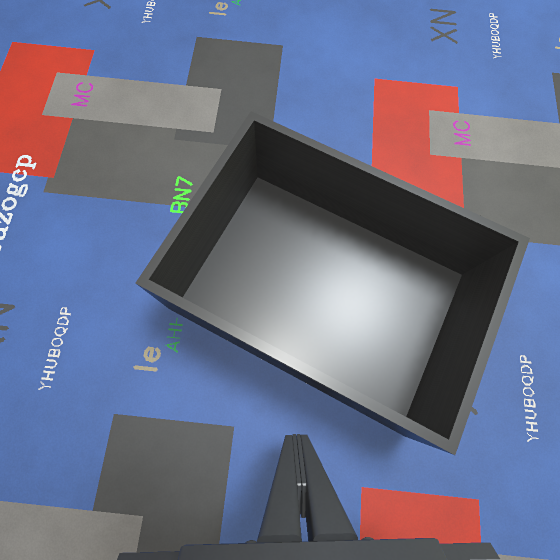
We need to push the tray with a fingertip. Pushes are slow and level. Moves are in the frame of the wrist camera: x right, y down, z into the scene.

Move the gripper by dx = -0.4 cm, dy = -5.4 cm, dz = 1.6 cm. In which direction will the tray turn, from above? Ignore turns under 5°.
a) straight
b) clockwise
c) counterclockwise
b

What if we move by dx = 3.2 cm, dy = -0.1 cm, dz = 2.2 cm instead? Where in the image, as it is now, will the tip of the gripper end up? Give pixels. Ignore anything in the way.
(358, 425)

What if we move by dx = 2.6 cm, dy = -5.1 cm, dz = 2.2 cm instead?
(344, 326)

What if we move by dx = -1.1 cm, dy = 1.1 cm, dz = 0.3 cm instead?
(272, 468)

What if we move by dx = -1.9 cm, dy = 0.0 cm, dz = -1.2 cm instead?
(249, 462)

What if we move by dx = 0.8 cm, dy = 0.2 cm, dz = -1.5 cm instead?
(317, 471)

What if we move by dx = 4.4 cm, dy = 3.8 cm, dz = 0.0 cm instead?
(396, 533)
